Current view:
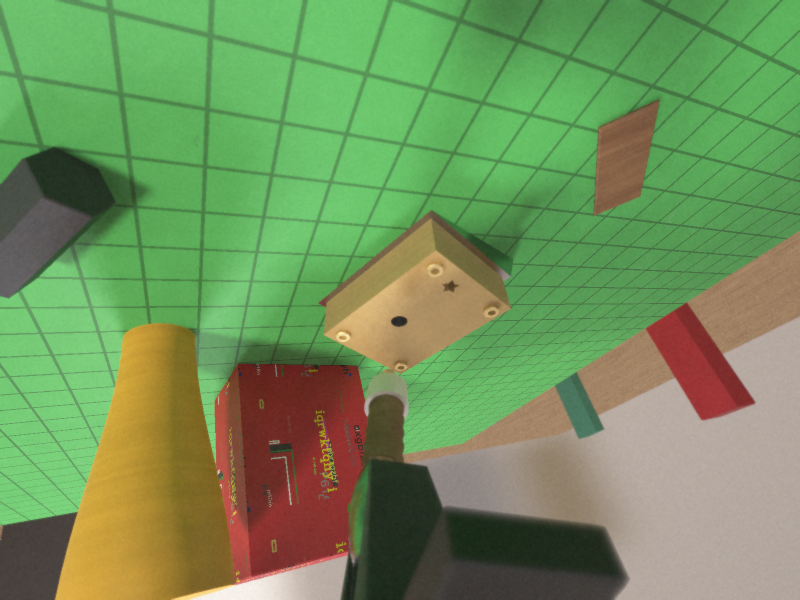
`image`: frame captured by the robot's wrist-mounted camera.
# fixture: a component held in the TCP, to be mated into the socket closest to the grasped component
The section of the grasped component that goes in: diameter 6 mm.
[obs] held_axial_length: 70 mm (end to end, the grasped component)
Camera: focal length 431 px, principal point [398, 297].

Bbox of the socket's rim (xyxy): [390, 316, 407, 326]
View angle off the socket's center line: 50°

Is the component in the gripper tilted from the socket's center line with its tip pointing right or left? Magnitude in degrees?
Right, 3°
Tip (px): [388, 375]
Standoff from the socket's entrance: 19.4 mm

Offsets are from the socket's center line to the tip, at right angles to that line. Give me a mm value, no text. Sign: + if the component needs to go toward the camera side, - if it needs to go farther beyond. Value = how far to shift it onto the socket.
7.1

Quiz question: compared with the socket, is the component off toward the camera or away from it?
Away from it
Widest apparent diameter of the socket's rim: 17 px
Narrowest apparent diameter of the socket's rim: 11 px
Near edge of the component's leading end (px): [388, 368]
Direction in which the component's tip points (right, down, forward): [0.02, -0.43, 0.90]

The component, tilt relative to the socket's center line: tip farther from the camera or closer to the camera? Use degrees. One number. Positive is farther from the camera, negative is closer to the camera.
22

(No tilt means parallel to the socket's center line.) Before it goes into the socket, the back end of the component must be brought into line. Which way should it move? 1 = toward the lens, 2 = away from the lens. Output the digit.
2
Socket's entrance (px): [399, 321]

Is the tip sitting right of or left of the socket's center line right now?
Left

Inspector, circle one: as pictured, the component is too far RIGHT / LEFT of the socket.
Left
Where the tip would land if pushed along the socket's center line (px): [387, 333]
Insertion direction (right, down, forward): [-0.04, -0.73, 0.68]
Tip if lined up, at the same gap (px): [401, 363]
